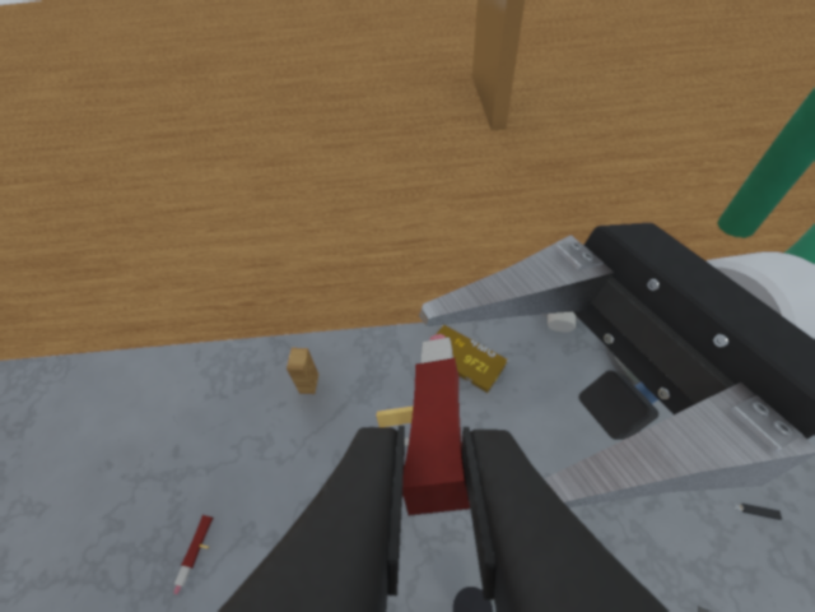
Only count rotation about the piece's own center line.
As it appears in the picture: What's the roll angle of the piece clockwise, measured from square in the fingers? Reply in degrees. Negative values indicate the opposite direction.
-12.4

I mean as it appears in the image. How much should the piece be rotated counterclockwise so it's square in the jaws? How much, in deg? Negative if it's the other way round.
-12.4
